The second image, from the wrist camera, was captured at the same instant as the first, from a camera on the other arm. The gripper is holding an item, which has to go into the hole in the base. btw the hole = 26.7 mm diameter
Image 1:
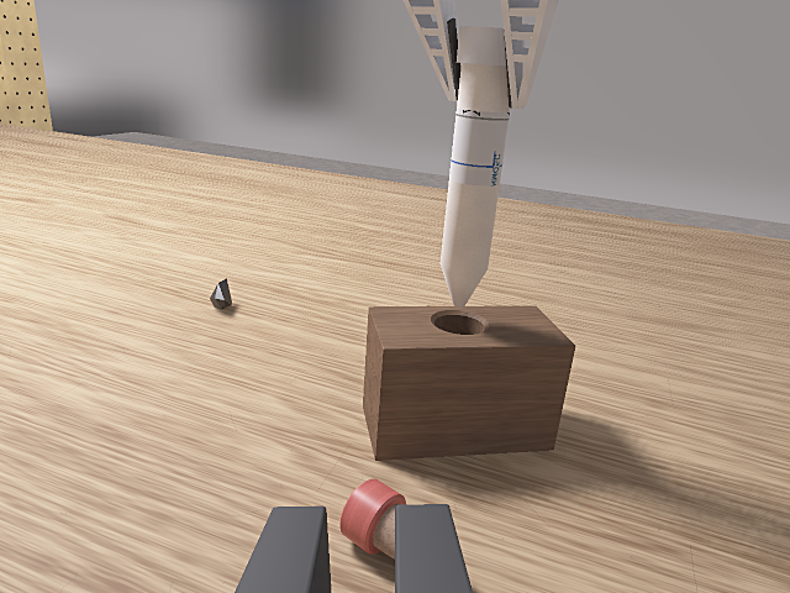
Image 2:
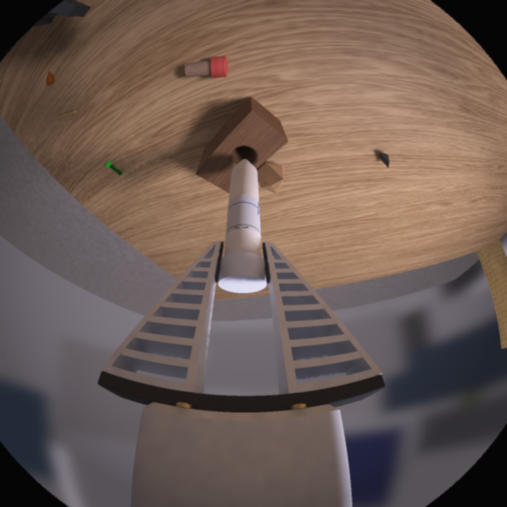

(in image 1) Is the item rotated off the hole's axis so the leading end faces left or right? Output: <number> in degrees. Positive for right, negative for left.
0.0
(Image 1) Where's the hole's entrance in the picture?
x=459, y=321
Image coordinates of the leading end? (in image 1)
x=459, y=305
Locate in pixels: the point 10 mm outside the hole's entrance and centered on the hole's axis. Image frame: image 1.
x=462, y=304
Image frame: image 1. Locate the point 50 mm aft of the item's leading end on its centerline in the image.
x=470, y=209
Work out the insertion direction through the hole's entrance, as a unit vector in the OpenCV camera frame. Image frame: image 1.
[-0.07, 0.92, 0.38]
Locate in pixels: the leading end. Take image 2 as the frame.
x=244, y=161
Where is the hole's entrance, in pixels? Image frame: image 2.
x=243, y=157
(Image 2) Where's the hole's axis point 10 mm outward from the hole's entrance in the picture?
x=243, y=162
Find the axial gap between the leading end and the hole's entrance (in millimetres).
9 mm
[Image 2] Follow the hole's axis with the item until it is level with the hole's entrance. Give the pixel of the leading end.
x=244, y=157
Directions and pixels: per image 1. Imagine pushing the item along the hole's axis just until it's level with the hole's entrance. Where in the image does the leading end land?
x=457, y=321
